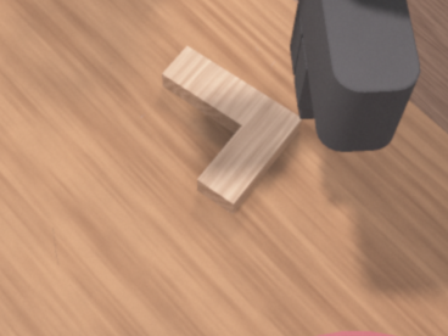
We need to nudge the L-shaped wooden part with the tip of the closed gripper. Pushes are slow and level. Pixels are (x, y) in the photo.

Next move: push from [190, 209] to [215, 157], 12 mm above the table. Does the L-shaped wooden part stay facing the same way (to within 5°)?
Yes.

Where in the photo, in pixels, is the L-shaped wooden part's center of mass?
[232, 124]
